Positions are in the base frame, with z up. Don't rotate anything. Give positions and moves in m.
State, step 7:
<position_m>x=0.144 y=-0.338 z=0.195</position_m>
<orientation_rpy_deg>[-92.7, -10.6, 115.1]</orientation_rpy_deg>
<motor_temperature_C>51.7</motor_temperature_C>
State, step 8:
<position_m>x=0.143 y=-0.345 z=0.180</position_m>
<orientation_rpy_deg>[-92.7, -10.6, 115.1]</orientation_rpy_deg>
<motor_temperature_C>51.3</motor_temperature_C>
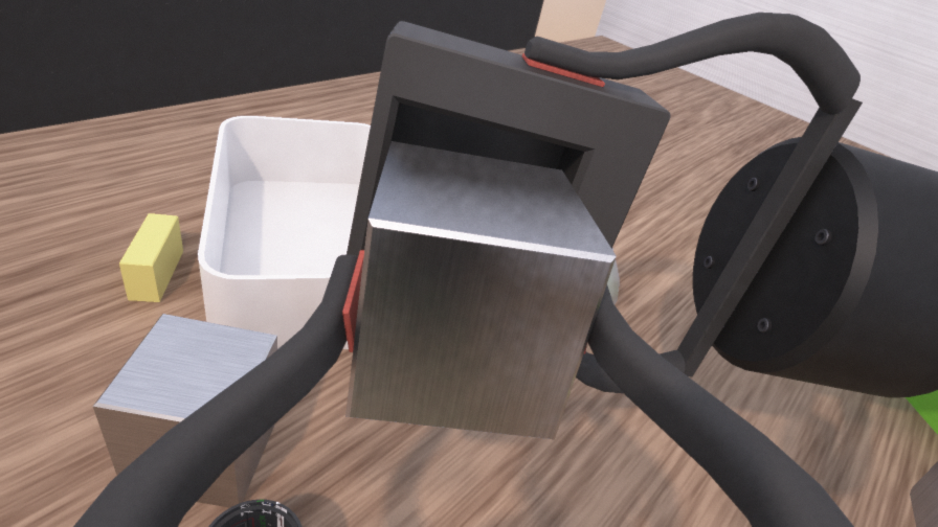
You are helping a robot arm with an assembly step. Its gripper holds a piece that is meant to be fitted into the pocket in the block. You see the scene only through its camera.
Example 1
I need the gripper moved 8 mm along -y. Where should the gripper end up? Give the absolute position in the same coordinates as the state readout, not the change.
x=0.143 y=-0.353 z=0.180
